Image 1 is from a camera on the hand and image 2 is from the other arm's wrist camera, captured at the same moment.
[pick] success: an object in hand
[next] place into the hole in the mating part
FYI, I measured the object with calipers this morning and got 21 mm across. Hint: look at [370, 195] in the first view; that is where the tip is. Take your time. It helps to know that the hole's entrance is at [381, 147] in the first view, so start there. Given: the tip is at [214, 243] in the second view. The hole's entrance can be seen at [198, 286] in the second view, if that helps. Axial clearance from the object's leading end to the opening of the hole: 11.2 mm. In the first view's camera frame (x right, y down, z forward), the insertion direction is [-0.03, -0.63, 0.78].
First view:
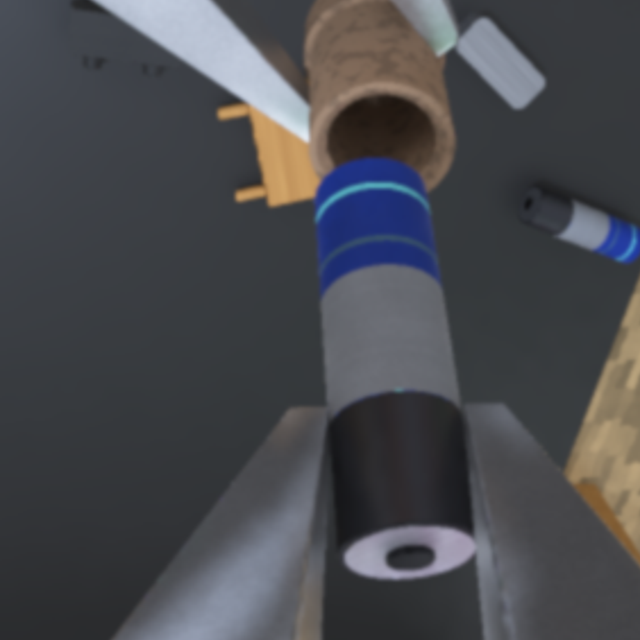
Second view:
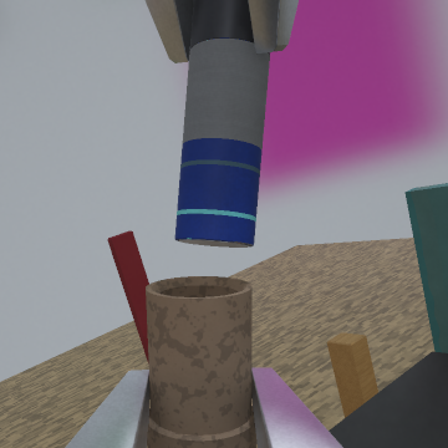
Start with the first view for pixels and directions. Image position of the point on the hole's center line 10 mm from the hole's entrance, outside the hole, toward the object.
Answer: [384, 176]
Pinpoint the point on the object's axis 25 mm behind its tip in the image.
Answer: [382, 302]
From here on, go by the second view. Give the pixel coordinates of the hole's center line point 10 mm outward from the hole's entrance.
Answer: [198, 249]
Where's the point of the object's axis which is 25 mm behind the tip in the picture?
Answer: [222, 149]
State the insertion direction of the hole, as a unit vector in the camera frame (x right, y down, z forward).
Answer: [0.02, 0.97, 0.24]
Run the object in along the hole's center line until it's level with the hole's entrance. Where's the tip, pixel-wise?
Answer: [214, 285]
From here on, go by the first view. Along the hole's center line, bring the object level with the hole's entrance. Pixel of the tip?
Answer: [368, 163]
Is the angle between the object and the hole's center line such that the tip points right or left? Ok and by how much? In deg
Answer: 2° left
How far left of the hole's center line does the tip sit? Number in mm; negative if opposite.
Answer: +3
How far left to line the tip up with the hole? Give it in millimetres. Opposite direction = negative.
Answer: -3
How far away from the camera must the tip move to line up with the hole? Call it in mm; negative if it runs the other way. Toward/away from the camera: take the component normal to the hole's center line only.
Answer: -3
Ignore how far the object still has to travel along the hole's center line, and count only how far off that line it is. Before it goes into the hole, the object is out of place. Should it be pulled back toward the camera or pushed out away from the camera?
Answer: Pulled back
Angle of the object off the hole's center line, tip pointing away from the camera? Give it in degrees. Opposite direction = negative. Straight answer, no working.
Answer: -13
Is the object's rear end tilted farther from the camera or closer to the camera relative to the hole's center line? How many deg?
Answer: 13° farther
